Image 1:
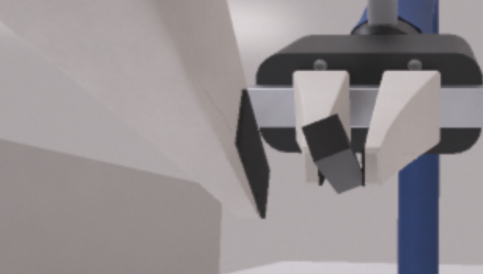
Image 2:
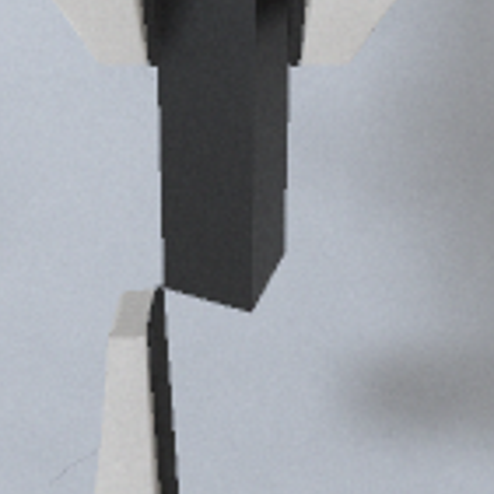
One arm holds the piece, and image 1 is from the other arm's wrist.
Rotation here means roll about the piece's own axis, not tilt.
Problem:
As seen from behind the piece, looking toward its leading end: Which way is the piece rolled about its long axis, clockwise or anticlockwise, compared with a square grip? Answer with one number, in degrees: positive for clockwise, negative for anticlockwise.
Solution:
22.0
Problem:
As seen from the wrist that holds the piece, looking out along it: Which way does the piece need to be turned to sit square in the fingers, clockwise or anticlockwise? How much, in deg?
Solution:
22.0 deg anticlockwise
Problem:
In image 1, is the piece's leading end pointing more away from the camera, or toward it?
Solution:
Toward
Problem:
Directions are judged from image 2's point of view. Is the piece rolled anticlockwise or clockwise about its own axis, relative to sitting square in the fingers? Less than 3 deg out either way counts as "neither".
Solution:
Clockwise
